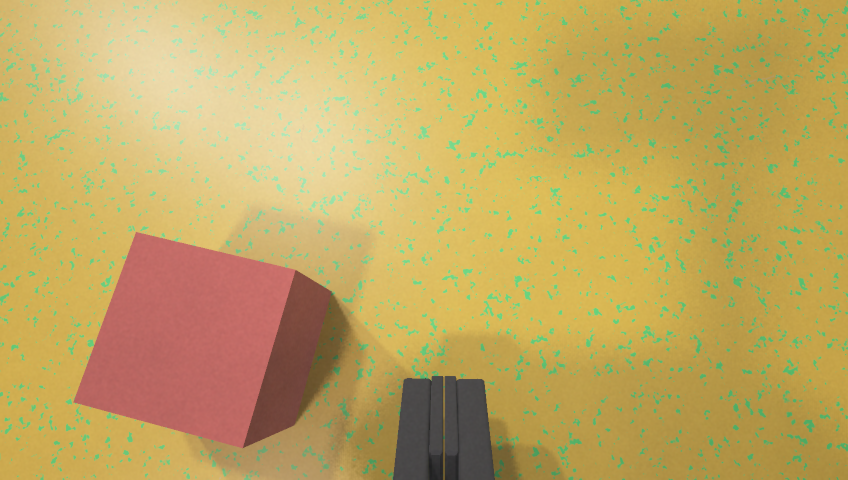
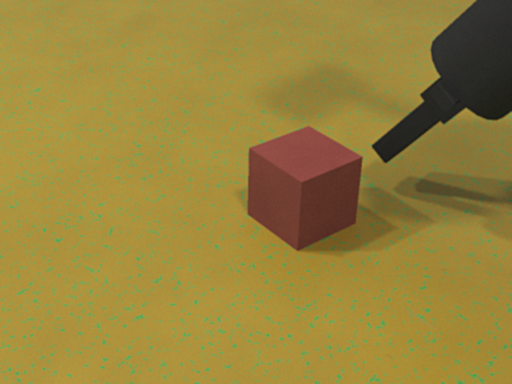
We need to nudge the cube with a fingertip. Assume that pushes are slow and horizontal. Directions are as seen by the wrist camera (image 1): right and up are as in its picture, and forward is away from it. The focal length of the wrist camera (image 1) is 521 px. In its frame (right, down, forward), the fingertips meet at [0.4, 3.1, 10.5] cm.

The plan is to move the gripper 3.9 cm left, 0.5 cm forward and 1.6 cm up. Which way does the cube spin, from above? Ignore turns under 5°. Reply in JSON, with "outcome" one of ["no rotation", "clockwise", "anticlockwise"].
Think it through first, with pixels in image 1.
The push goes from [443, 394] to [256, 311].
In image 1, it goes mostly left.
The center of mass is at [223, 338].
The push's line passes above the center of mass.
Pushing left, above the center of mass, turns it counterclockwise.
Answer: {"outcome": "anticlockwise"}
